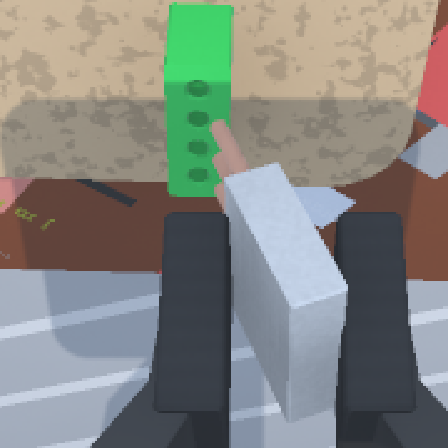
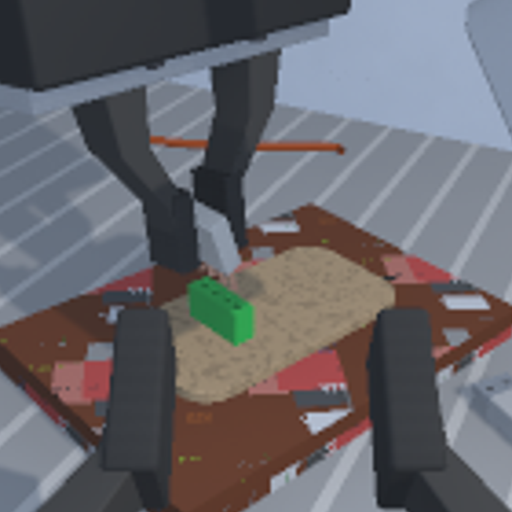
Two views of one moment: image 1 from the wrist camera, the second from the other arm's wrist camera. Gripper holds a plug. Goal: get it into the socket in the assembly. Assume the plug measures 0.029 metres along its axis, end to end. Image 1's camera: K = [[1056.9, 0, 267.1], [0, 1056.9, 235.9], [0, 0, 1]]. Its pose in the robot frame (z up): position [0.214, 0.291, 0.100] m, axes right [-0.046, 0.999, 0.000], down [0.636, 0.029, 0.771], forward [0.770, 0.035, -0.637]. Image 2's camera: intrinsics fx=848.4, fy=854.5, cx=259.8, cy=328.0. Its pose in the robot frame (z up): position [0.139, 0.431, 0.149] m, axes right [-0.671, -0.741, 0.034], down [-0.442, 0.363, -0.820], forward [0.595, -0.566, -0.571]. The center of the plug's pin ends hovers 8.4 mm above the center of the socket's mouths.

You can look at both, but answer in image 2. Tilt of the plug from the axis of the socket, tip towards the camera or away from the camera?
Away
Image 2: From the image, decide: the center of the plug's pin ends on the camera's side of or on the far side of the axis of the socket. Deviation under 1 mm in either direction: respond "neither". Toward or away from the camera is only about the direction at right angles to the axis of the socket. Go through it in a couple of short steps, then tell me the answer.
Image 2: tip at x=218, y=278, socket at x=221, y=295
Image 1: tip at x=220, y=173, socket at x=198, y=135
Let g be the gap along the axis, d the offset away from image 2's camera, and s the offset to the right in image 2
s ≈ -1.0 mm
In image 2 it looks 5.2 mm out along the axis: 0.84 g + 0.54 d = 5.2
In image 1 it looks 2.9 mm across the axis (right is positive): -0.61 d - 0.79 s = 2.9
Solving: g = 8.4 mm, d = -3.5 mm
So: Camera's side
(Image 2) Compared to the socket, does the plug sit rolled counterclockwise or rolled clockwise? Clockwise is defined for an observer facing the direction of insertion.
Counterclockwise
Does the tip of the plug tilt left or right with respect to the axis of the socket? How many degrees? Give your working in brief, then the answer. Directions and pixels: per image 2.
Tip at x=218, y=278
20 mm back along its center line: x=200, y=231
If it were straight, that would be at x=218, y=218
The difference has a component of 17.8 px left
At about 3.5 px/mm, that's 17.8 / 3.5 = 5.1 mm
Its back end leans asin(5.1 / 20) = 15° that way, so its tip points right
So: Right, 15°
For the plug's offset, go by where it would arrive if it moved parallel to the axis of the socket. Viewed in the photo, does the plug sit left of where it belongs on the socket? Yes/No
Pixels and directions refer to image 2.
Yes
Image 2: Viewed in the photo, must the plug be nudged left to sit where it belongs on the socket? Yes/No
No
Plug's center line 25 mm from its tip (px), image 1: x=302, y=332
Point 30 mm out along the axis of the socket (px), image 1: x=186, y=333
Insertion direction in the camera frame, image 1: [0.00, -0.77, 0.64]
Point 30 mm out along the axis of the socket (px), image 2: x=222, y=208
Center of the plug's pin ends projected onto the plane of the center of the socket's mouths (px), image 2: x=218, y=301
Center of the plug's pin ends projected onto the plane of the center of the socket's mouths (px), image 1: x=222, y=123
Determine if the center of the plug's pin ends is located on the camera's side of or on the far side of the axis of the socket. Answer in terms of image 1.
Camera's side
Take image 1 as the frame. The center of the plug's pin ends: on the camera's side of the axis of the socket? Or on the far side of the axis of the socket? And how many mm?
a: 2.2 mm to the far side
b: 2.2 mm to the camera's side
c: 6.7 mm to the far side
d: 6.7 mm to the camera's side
b
